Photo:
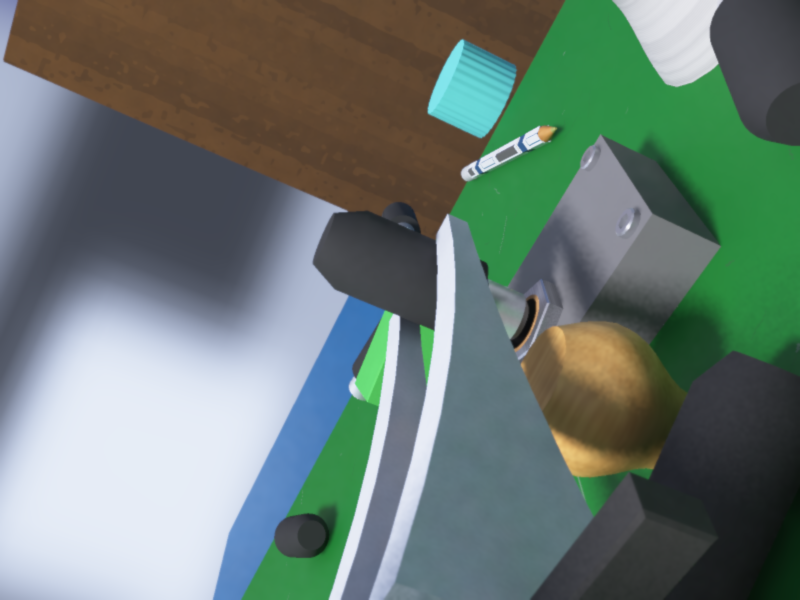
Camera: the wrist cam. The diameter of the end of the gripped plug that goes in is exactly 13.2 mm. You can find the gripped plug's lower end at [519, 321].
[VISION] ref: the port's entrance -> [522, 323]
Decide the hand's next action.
It's lined up and straight, so guide it straight in.
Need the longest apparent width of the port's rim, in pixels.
55 px
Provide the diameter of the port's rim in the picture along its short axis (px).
19 px
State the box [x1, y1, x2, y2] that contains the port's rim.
[509, 298, 536, 349]
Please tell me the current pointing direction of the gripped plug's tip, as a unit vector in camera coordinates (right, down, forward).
[0.90, 0.38, 0.21]
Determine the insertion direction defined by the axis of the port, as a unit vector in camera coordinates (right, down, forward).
[0.90, 0.38, 0.21]
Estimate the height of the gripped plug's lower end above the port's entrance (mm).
1.1 mm
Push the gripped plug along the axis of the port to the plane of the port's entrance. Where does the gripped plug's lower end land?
[522, 323]
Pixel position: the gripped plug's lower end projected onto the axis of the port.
[518, 321]
